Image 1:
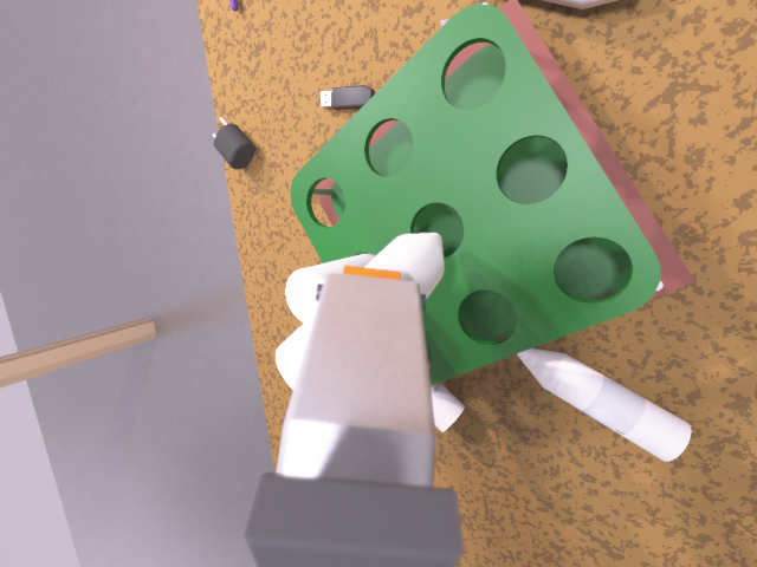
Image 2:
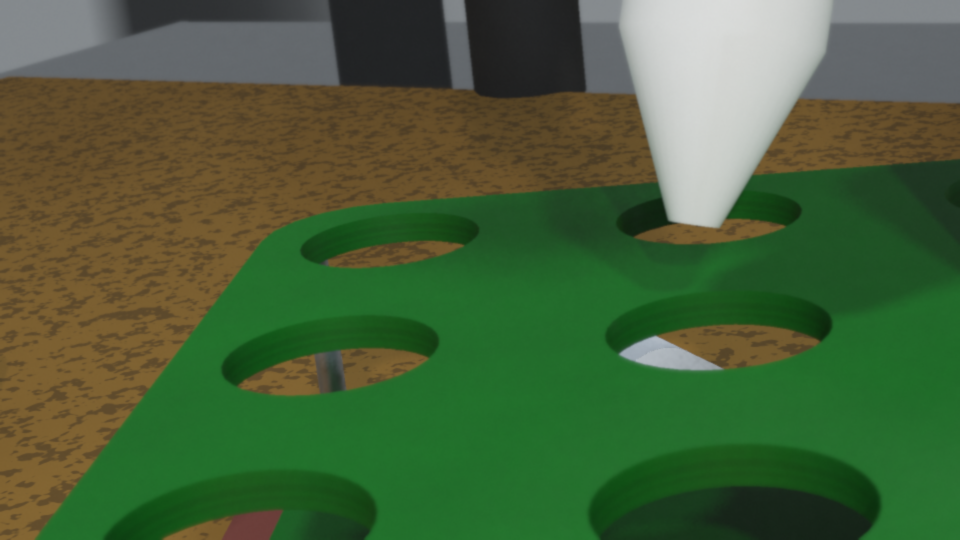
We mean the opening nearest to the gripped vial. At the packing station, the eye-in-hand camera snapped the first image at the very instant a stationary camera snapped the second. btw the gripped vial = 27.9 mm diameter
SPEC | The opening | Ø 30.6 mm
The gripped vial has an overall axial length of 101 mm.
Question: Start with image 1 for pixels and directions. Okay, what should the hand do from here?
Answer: Swing the gripped vial's back end 18° up in the image and 7° towards the camera, pivoting on its tip. Shift the gripped vial 4 mm up in the image and 4 mm away from the camera. Then slide it straight in.
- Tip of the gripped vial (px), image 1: (435, 239)
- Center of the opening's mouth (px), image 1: (436, 231)
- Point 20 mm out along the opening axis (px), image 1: (422, 234)
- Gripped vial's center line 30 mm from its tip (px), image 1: (410, 267)
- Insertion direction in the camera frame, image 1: [0.48, -0.20, 0.85]
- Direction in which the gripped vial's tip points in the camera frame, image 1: [0.48, -0.51, 0.71]
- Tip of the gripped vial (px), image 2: (694, 224)
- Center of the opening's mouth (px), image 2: (717, 327)
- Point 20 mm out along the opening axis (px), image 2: (707, 185)
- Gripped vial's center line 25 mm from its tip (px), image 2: (721, 40)
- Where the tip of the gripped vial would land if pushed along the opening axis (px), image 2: (700, 316)
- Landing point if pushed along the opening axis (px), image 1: (443, 237)
